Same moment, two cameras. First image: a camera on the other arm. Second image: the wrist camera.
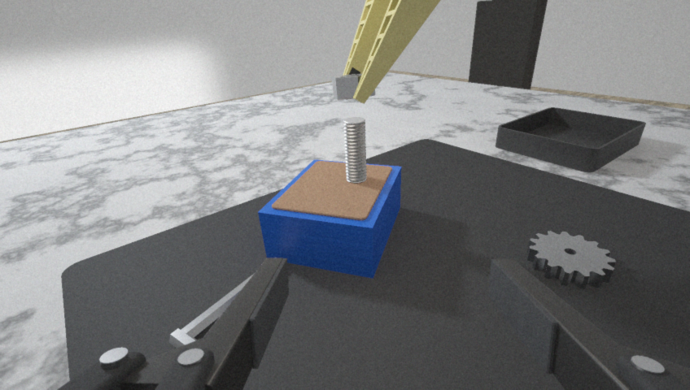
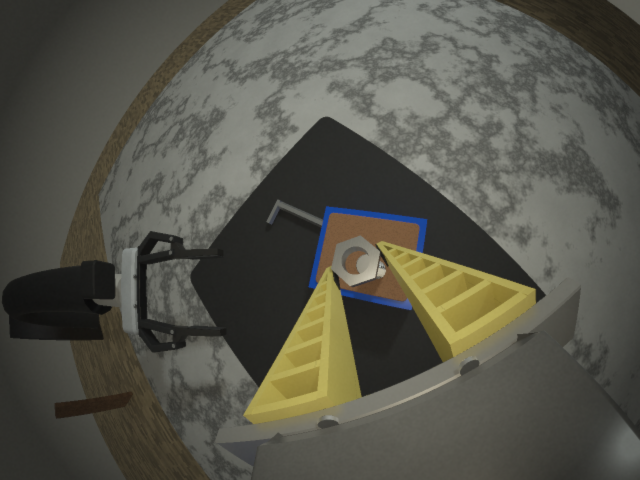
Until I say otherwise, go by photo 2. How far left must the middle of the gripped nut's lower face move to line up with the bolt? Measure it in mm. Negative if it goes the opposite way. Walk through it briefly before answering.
Leading end at (358, 263), bolt at (366, 265)
Gap along the axis ≈ 16.5 mm
Pushed straight on, it lands at (363, 266)
Its miss has a component of 3.5 px left
Scale that way ≈ 1.44 px/mm
Offset = 3.5 / 1.44 = 2.4 mm
Answer: -2.4
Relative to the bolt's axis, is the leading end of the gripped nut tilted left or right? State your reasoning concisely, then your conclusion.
Leading end at (358, 263)
10 mm back along its center line: (356, 261)
If it were straight, that would be at (354, 262)
The difference has a component of 1.7 px right
At about 1.68 px/mm, that's 1.7 / 1.68 = 1.0 mm
Its back end leans asin(1.0 / 10) = 6° that way, so its leading end points left
Answer: Left
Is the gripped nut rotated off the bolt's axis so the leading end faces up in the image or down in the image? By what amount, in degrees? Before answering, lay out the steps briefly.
Leading end at (358, 263)
10 mm back along its center line: (356, 261)
If it were straight, that would be at (354, 262)
The difference has a component of 0.8 px up in the image
At about 1.72 px/mm, that's 0.8 / 1.72 = 0.5 mm
Its back end leans asin(0.5 / 10) = 3° that way, so its leading end points down in the image
Answer: Down, 3°
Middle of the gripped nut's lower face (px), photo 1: (354, 96)
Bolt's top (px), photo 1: (354, 119)
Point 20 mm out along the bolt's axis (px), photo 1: (353, 90)
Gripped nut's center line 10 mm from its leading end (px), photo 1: (352, 81)
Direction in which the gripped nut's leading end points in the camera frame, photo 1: [0.09, 0.93, 0.37]
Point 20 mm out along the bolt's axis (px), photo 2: (360, 262)
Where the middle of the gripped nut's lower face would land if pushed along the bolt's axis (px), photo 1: (355, 120)
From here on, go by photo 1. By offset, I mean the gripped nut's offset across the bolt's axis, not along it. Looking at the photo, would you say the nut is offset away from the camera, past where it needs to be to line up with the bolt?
No
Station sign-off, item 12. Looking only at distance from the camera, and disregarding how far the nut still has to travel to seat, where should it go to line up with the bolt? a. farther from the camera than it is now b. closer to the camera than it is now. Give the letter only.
a
